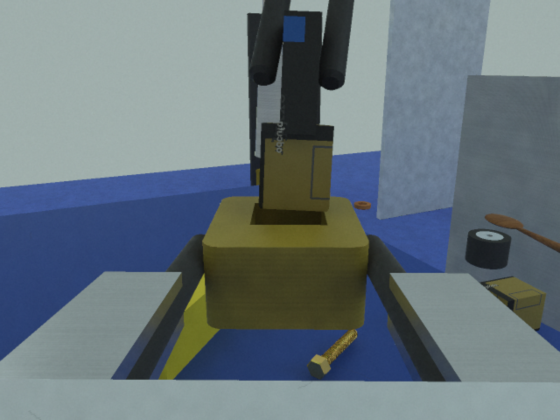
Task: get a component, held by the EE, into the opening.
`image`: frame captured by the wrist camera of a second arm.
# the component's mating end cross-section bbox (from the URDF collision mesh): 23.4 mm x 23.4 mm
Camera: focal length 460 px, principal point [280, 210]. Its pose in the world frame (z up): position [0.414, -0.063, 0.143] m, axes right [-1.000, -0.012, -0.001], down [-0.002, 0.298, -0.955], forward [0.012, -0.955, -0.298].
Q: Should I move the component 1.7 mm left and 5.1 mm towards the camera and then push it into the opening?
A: Not yet. Tilt the component's rear end 2.3° left and 6.1° towards the camera, pivoting on its tip. Then make that move, and guide it straight in.
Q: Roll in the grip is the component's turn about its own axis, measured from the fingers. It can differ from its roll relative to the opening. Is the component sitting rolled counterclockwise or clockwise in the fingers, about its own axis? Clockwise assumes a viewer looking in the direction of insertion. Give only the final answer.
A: counterclockwise
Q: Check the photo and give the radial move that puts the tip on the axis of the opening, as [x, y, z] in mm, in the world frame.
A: [1.8, 5.1, 0.0]
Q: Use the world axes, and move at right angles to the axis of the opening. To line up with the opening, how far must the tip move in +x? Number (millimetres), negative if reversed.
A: 1.8
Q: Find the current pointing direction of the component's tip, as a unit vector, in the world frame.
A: [0.04, 0.11, -0.99]
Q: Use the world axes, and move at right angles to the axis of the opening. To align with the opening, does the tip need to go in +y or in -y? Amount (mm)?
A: +y, 5.1 mm
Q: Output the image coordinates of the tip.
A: [293, 204]
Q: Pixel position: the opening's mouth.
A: [288, 213]
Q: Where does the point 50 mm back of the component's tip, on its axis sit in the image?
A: [300, 57]
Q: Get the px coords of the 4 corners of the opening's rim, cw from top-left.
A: [254, 202], [321, 203], [327, 225], [249, 224]
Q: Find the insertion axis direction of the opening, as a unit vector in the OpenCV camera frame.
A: [0.00, 0.95, 0.30]
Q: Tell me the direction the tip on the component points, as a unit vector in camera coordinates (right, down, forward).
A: [-0.04, 0.98, 0.19]
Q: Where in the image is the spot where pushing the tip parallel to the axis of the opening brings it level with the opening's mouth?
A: [293, 208]
